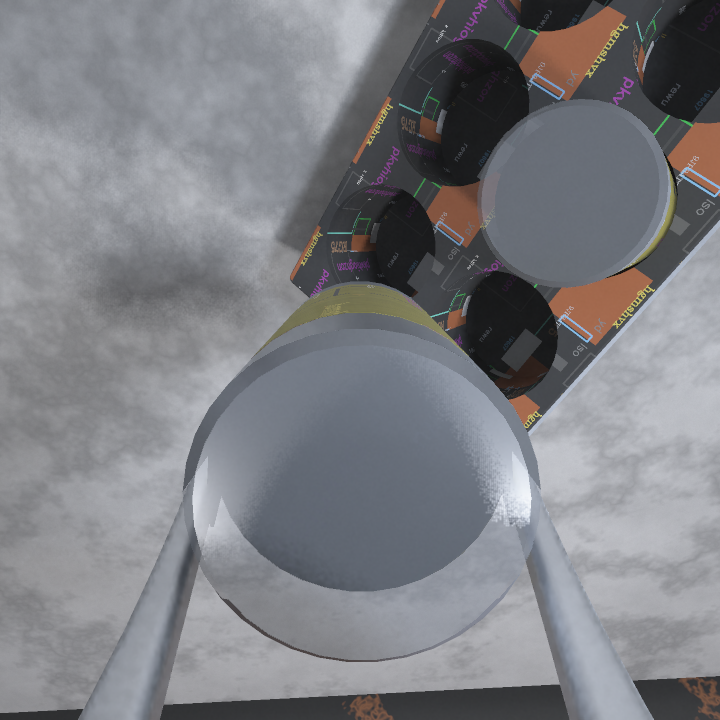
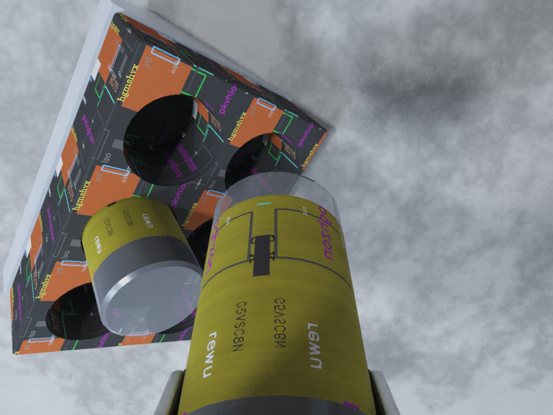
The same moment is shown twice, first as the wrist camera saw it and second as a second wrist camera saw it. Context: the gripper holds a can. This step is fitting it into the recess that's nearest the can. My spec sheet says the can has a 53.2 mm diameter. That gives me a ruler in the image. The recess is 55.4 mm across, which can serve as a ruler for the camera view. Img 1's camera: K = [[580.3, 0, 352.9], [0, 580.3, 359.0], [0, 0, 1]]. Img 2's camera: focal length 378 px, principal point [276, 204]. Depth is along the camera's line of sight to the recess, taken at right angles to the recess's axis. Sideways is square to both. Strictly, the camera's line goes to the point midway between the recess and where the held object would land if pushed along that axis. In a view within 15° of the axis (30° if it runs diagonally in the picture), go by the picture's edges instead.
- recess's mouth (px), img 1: [489, 337]
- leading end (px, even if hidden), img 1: [359, 363]
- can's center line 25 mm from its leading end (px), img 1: [359, 381]
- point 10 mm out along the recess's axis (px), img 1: [481, 340]
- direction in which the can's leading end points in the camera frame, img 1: [0.01, -0.20, 0.98]
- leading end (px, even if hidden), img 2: [276, 218]
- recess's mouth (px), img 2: [176, 143]
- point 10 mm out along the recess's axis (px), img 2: [182, 152]
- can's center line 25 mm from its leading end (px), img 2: [276, 263]
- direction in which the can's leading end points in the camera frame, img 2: [0.00, -0.66, 0.75]
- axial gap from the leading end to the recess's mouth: 77 mm
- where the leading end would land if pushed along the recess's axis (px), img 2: [210, 137]
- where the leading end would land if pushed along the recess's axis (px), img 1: [446, 330]
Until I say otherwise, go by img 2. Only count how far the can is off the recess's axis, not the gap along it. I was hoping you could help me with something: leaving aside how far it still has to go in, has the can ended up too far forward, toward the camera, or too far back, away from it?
back
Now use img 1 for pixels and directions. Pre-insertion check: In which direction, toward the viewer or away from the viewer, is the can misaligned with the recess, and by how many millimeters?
Away from the viewer, 16 mm
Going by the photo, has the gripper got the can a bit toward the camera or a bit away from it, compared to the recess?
A bit away from the camera, 16 mm.
